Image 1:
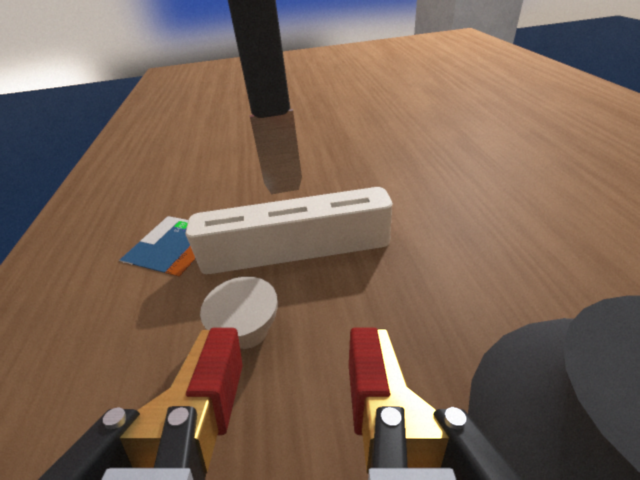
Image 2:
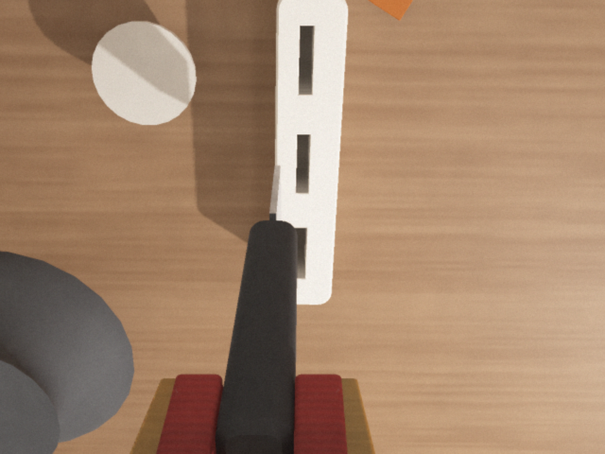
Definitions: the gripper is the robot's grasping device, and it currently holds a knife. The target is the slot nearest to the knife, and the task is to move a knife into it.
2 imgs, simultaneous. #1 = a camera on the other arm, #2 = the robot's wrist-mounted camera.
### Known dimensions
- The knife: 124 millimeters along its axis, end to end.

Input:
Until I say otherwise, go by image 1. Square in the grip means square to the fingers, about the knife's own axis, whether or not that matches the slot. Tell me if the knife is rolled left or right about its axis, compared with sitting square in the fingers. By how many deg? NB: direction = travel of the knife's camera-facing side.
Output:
0°
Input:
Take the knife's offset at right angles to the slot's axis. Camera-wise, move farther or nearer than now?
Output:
Farther
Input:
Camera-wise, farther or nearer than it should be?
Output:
Nearer
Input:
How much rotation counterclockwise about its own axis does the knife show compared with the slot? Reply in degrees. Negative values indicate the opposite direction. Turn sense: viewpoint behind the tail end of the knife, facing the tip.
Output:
2
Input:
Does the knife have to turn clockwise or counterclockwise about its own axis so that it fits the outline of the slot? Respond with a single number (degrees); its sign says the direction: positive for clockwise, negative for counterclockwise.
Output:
2
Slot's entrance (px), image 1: [287, 211]
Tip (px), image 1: [285, 191]
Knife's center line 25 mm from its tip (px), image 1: [278, 151]
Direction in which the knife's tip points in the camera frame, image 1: [0.08, 0.76, 0.65]
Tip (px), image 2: [279, 185]
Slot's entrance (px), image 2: [302, 164]
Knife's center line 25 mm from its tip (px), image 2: [276, 216]
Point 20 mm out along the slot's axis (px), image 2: [302, 185]
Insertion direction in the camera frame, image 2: [0.00, -0.45, 0.89]
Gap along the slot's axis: 19.8 mm
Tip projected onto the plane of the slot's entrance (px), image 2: [280, 165]
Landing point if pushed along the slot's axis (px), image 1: [289, 219]
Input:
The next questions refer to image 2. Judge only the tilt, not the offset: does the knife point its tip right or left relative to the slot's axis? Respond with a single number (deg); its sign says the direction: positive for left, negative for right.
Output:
0
